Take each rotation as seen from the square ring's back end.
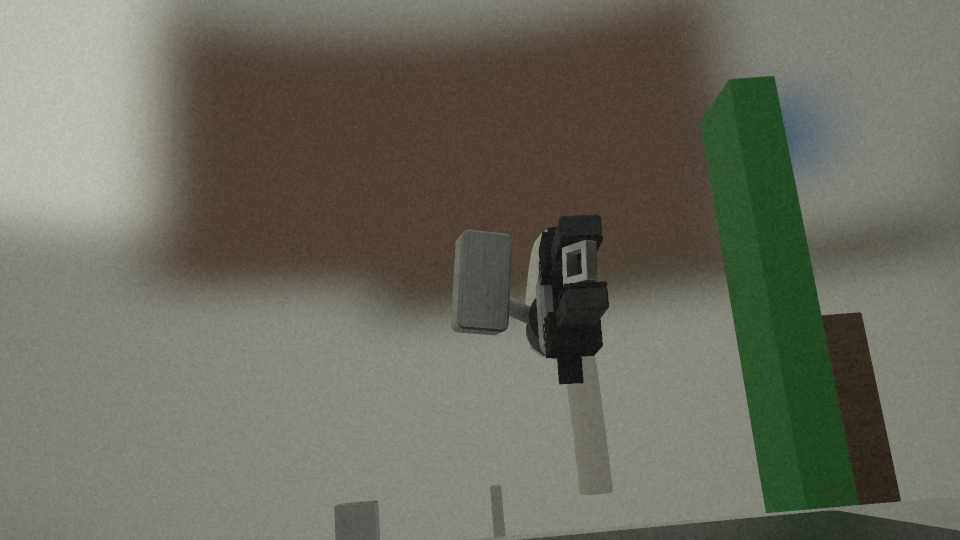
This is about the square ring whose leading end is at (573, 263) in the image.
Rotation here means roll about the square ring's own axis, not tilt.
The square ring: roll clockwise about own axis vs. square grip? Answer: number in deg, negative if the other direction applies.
-4.6
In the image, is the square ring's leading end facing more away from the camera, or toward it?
Toward
